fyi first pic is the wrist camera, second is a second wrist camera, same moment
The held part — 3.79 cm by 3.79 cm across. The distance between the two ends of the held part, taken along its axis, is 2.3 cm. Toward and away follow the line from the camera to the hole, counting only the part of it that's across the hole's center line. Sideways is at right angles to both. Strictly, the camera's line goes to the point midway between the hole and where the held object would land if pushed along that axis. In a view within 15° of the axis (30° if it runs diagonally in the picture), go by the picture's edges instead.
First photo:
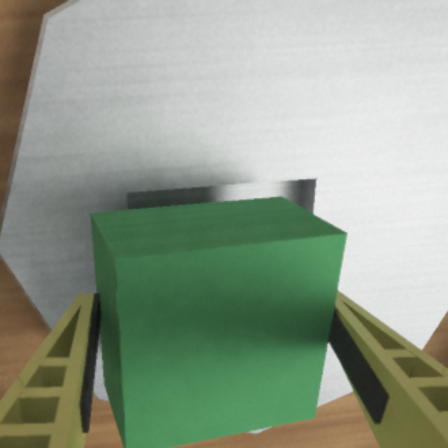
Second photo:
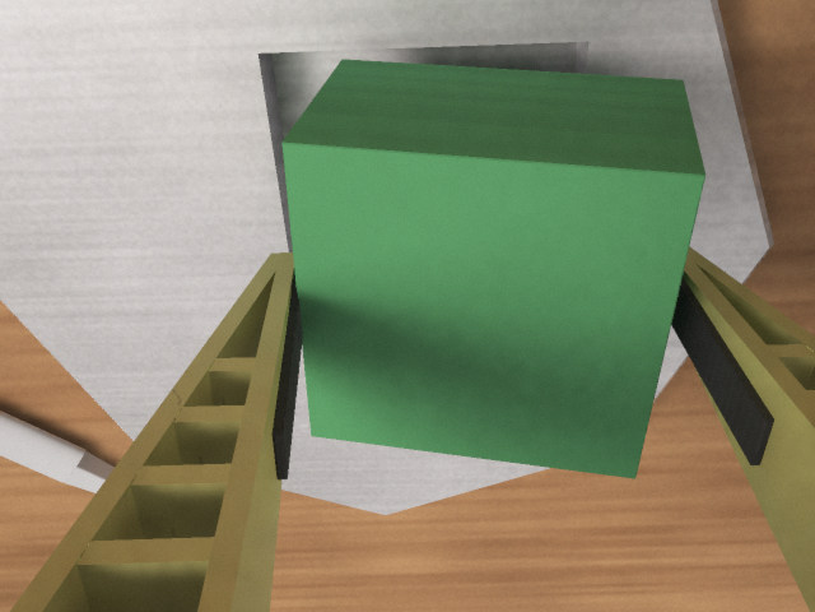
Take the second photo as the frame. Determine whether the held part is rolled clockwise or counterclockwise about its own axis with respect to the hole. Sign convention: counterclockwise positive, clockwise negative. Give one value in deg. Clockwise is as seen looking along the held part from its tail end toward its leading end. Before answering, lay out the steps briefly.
Across its leading end, its midline runs from (349, 204) to (653, 231)
Matched to the hole, that would run from (349, 209) to (653, 226)
So it's rolled about 2° clockwise
Answer: -2
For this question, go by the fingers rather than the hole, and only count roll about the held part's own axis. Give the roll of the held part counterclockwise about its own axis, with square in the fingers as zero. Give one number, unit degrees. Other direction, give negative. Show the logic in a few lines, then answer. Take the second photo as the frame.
Across its leading end, its midline runs from (349, 204) to (653, 231)
Square in the fingers, that would run from (349, 203) to (652, 232)
So it's rolled about 1° counterclockwise
Answer: 1
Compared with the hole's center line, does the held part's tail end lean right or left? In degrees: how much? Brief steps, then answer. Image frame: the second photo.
Leading end at (497, 217)
20 mm back along its center line: (479, 310)
If it were straight, that would be at (510, 315)
The difference has a component of 30.4 px left
At about 9.5 px/mm, that's 30.4 / 9.5 = 3.2 mm
Its tail end leans asin(3.2 / 20) = 9° that way, so its leading end points right
Answer: 9 degrees left
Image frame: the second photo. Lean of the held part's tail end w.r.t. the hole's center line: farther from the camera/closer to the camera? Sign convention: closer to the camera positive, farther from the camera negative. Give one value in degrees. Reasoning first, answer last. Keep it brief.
If it were straight, the held part would be seen about 32° from end-on
It's seen about 30° from end-on
Its tail end leans 32 - 30 = 2° closer to the camera, so its leading end points farther from the camera
Answer: 2
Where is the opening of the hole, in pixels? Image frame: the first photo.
(222, 274)
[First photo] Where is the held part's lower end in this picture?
(188, 294)
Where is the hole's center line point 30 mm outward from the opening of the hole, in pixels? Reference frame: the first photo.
(260, 341)
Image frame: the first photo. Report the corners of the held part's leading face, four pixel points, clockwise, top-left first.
(90, 212), (281, 195), (263, 357), (103, 383)
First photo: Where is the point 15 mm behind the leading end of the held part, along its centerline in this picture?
(214, 328)
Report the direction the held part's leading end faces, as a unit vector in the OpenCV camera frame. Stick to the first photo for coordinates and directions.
[-0.27, -0.47, 0.84]
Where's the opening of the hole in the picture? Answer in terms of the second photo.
(426, 193)
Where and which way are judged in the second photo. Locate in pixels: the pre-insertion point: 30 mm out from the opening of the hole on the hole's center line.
(426, 336)
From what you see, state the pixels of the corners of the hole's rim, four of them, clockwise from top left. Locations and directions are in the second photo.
(257, 53), (588, 41), (564, 307), (298, 313)
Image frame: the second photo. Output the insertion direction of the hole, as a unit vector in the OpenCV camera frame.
[0.02, -0.61, 0.80]
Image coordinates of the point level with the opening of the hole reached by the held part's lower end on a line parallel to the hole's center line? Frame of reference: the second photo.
(493, 188)
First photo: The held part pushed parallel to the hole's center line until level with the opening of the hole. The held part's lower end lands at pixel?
(183, 280)
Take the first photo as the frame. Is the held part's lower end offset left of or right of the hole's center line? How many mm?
8.3 mm left
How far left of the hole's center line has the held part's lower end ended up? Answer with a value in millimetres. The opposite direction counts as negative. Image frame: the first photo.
8.3
